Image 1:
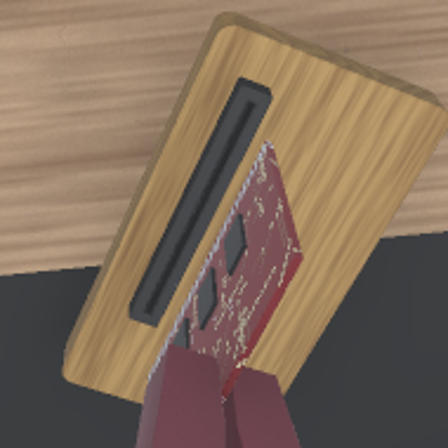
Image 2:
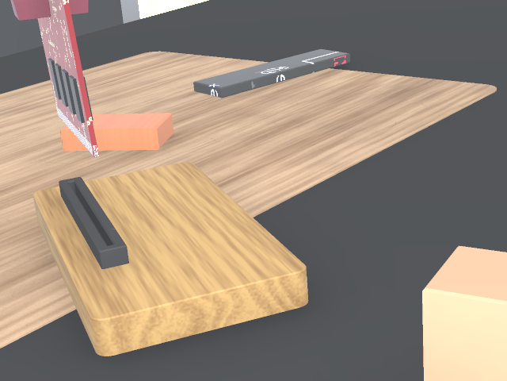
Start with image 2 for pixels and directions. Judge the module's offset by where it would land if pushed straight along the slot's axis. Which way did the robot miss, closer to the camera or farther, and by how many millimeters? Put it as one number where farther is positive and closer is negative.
+2.4 mm
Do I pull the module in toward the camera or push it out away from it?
Pull it in toward the camera, 2.4 mm.
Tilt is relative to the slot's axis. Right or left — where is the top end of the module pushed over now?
It is pushed over to the left.
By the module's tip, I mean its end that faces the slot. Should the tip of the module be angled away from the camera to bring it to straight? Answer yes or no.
yes
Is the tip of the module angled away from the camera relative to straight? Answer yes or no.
no
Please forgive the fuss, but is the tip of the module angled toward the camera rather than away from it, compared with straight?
Yes
